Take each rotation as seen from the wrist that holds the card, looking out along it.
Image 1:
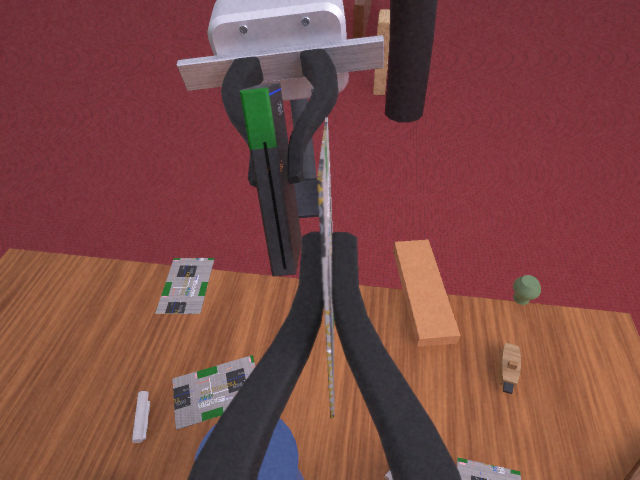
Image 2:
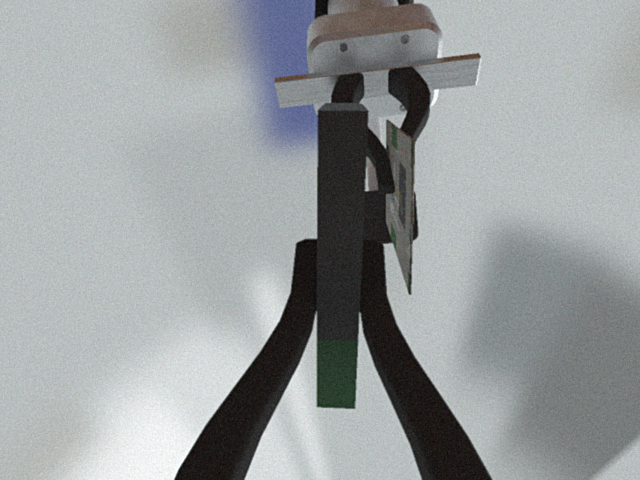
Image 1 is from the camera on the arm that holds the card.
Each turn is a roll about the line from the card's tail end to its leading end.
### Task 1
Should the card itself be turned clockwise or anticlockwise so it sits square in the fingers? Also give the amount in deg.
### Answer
3.4° clockwise
